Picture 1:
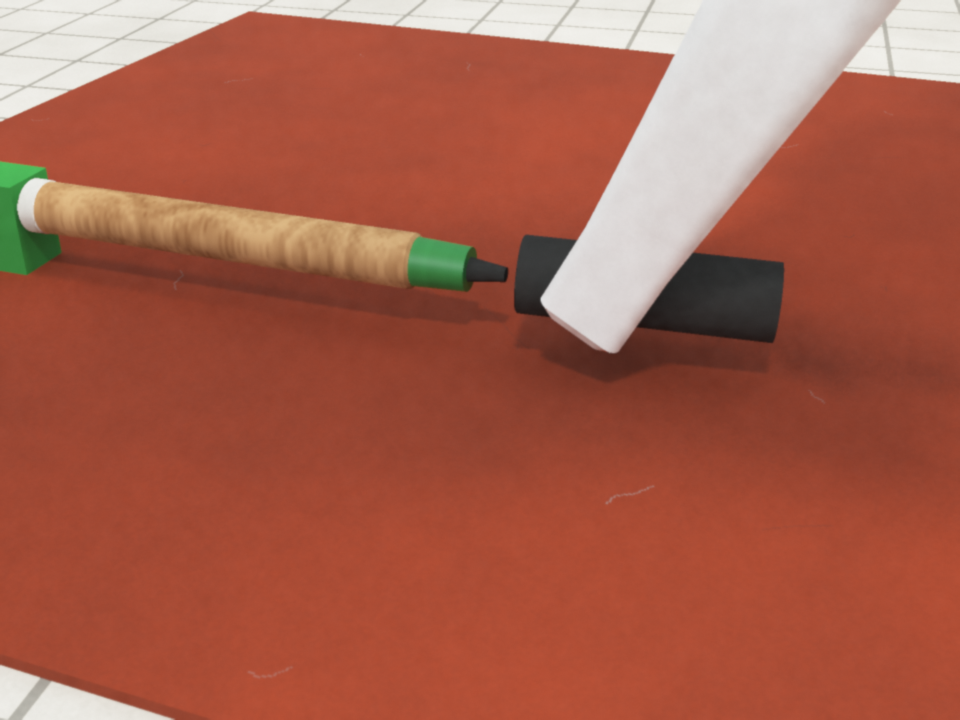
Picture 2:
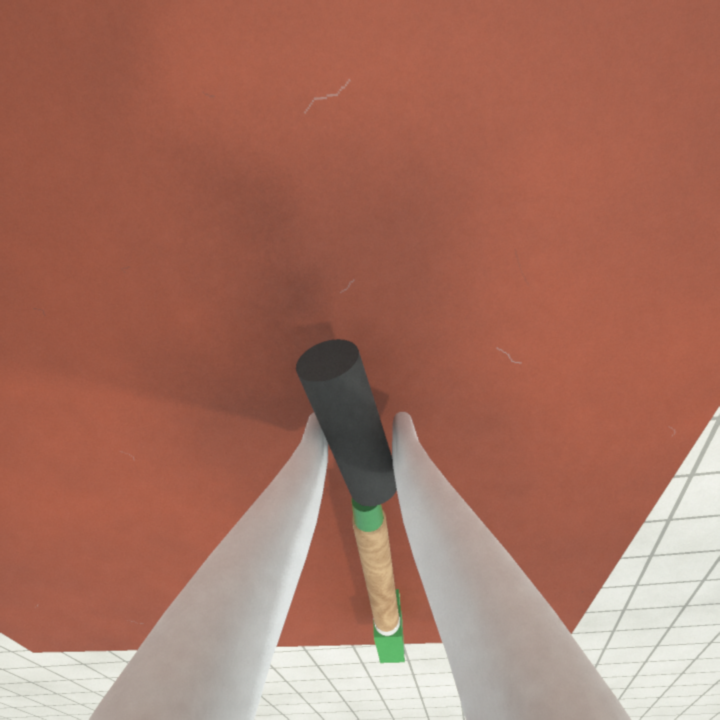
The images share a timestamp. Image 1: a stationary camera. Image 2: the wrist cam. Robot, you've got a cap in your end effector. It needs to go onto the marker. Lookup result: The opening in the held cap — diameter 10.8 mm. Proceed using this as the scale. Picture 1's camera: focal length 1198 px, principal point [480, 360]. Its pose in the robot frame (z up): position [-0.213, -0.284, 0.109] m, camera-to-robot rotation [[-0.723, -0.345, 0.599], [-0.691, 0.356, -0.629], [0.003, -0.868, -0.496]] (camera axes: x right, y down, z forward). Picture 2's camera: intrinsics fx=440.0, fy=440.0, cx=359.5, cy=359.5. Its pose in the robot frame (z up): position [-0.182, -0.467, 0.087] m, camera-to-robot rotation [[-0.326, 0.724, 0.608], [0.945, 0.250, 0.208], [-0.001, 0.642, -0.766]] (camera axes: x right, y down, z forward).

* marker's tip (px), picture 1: [506, 274]
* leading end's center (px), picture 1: [520, 273]
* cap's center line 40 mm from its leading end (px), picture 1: [746, 299]
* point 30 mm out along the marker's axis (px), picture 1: [668, 298]
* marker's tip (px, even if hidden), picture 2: [363, 485]
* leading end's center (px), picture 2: [374, 484]
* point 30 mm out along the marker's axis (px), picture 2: [350, 414]
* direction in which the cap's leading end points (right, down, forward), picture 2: [0.24, 0.76, 0.60]
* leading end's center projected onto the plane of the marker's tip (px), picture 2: [375, 491]
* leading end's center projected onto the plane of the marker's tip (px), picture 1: [500, 270]
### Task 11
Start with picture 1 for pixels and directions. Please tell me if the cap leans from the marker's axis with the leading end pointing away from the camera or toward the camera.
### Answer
toward
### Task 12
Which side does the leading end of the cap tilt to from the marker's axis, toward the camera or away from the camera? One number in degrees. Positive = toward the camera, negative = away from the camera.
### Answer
8
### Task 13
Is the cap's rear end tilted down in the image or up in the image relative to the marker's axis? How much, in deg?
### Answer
up, 2 degrees
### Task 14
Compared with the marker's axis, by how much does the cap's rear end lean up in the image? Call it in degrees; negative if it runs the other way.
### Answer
2
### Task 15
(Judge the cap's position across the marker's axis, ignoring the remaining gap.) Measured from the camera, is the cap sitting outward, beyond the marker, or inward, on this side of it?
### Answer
Inward
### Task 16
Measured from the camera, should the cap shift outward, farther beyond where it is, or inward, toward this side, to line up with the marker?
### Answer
Outward
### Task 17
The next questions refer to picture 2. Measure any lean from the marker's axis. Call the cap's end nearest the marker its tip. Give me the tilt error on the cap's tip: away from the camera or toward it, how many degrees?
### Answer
Toward the camera, 3°
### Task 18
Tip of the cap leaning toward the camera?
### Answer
Yes
